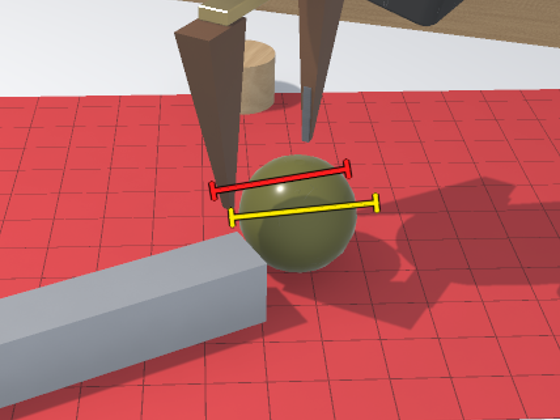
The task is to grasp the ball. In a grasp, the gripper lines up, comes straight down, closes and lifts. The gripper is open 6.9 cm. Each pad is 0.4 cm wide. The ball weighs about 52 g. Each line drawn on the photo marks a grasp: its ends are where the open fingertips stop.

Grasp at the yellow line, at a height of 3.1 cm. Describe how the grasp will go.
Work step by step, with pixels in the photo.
Open fingertips: (231, 217) and (376, 202)
Way in: clear.
The fingers overlap it by 2.4 cm from their tips.
Width at the pads: 5.3 cm
Once gripped, the pads press on it about 10° from head-on.
Weight: about 52 g
Center of mass: (297, 213), 0.3 cm horizontally from the middle of where it's gripped
The pads can hold that.
Answer: It's held firmly, and lifts cleanly.
